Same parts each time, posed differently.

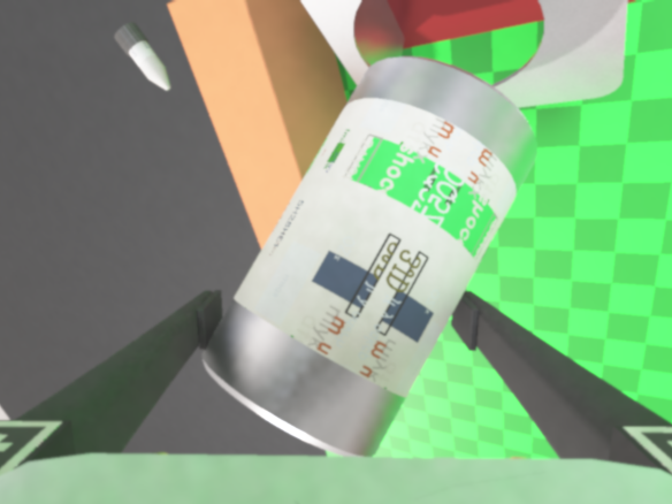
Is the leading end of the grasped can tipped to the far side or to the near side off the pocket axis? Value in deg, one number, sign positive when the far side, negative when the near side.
-5
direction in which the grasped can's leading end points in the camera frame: [0.49, -0.87, 0.07]

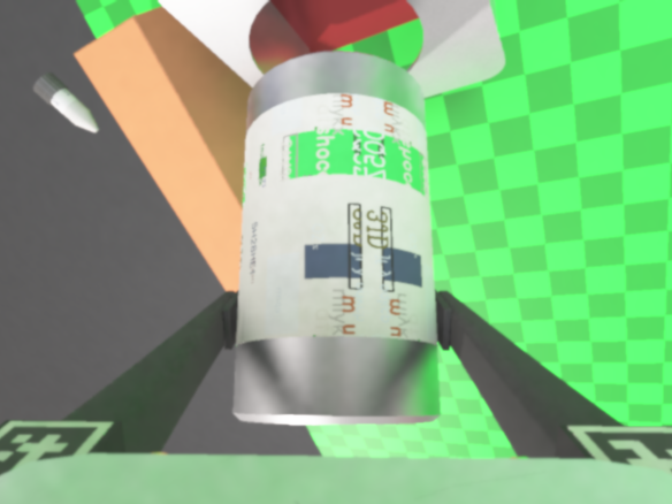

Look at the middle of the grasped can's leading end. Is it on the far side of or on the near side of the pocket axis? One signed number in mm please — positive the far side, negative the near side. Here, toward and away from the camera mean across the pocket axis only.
0.0

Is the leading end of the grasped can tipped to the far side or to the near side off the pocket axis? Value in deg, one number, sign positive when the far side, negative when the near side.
0
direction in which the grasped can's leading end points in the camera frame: [0.01, -0.97, 0.25]

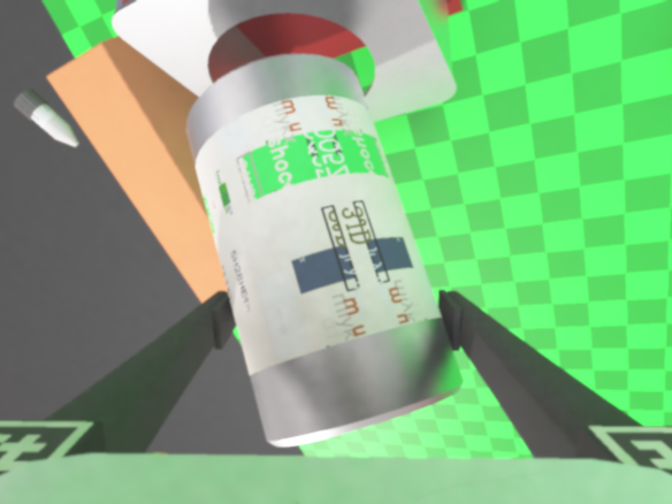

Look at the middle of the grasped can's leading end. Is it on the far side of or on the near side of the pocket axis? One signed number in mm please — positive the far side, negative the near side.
-10.7

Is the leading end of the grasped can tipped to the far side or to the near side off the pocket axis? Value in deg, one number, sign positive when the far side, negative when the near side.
0
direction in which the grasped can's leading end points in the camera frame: [-0.28, -0.94, 0.20]

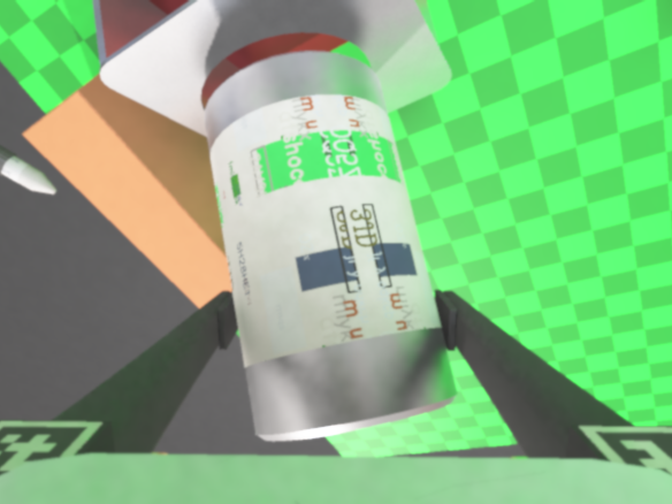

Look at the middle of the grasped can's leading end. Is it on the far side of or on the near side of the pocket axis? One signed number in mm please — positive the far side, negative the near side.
-8.6

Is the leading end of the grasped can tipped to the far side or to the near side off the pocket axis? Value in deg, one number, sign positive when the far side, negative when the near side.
0
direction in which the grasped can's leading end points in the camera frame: [-0.19, -0.96, 0.20]
